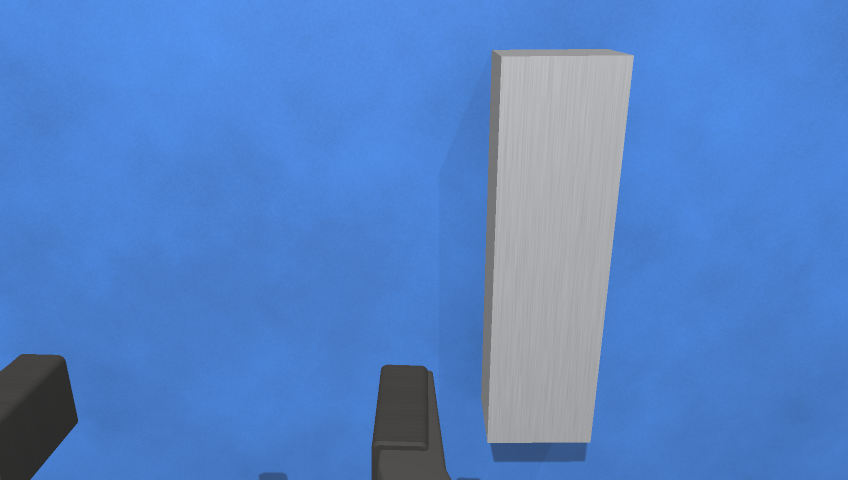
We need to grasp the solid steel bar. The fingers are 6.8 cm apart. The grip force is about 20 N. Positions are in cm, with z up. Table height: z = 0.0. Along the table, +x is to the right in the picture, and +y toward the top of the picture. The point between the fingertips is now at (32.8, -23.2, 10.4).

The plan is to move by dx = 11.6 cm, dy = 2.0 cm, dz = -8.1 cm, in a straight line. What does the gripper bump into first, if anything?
The solid steel bar
